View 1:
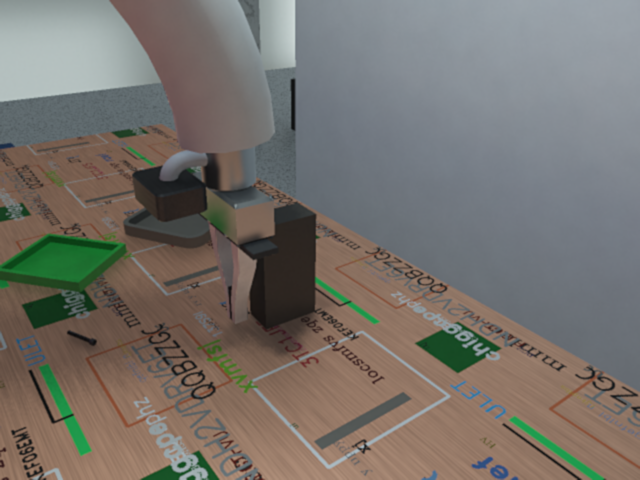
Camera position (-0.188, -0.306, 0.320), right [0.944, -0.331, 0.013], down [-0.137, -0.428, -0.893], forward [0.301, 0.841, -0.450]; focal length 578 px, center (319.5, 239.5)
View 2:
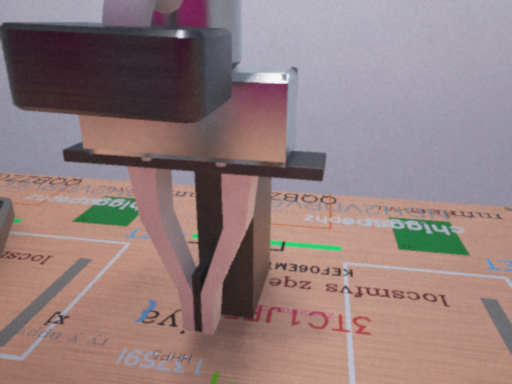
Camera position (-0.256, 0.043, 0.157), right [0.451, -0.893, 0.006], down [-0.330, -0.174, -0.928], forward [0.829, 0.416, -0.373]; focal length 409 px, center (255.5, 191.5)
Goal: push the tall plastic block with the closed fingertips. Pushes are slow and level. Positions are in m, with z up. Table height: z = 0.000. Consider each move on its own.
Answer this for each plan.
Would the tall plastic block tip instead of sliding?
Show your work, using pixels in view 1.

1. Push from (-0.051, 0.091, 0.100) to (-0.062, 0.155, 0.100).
Center of mass: (282, 265)
Path: (314, 248) to (280, 219)
The push is 0.100 m up, and the edge of the base is 0.016 m past the center of mass.
Tipping takes table friction over about 0.2, and most tables have more.
Answer: Yes.

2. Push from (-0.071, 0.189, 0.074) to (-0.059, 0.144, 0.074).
Center of mass: (282, 265)
Path: (261, 231) to (286, 250)
The push is 0.074 m up, and the edge of the base is 0.016 m past the center of mass.
Tipping takes table friction over about 0.2, and most tables have more.
Answer: Yes.
